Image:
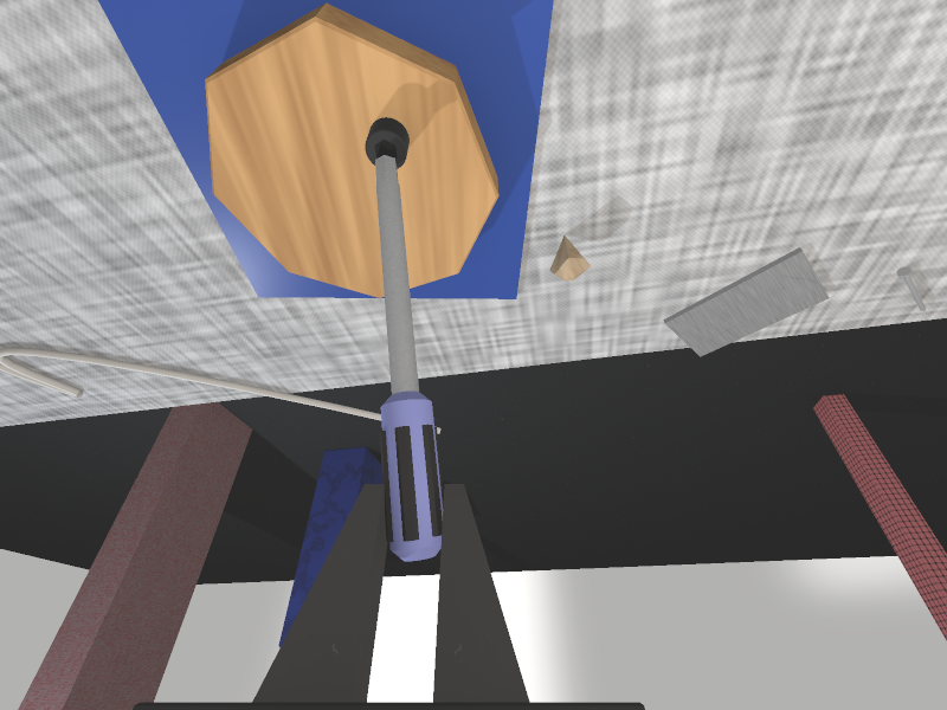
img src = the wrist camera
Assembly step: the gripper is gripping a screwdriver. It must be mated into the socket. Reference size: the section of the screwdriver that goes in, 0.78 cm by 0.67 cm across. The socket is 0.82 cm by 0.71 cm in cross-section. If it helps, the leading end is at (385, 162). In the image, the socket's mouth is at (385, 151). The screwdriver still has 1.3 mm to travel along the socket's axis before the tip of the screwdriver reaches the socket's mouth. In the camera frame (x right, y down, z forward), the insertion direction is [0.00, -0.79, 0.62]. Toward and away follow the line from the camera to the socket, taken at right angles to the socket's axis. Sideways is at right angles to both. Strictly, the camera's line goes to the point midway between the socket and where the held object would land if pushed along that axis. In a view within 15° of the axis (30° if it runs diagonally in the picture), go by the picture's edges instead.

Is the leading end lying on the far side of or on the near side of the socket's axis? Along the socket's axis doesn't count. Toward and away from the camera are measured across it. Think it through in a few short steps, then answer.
Leading end at (385, 162), socket at (385, 151)
Gap along the axis ≈ 1.3 mm
Pushed straight in, it lands at (386, 160)
Its miss has a component of 8.0 px to the far side
Scale that way ≈ 2.78 px/mm
Offset = 8.0 / 2.78 = 2.9 mm
Answer: far side

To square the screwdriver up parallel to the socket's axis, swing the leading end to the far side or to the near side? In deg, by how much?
17° to the far side

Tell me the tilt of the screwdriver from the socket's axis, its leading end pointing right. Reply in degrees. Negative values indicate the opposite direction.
-15

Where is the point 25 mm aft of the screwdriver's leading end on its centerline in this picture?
(391, 225)

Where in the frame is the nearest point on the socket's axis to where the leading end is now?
(385, 153)
